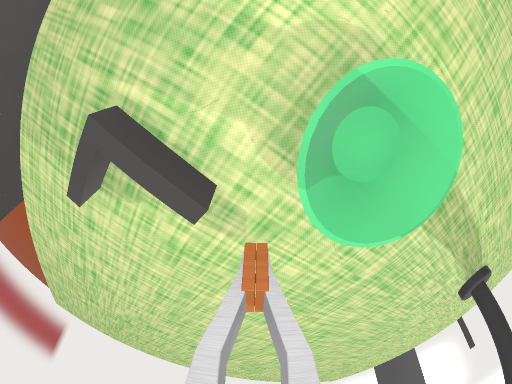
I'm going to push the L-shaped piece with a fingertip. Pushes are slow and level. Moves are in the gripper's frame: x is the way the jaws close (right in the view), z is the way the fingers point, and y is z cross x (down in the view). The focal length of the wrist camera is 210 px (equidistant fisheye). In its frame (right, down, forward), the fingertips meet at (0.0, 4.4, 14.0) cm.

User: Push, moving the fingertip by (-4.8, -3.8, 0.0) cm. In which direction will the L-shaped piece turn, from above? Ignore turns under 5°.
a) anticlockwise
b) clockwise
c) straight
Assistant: c

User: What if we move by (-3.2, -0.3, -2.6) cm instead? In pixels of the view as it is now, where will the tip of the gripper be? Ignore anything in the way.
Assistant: (202, 280)

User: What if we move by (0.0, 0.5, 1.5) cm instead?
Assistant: (256, 245)

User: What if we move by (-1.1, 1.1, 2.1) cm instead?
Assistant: (241, 245)
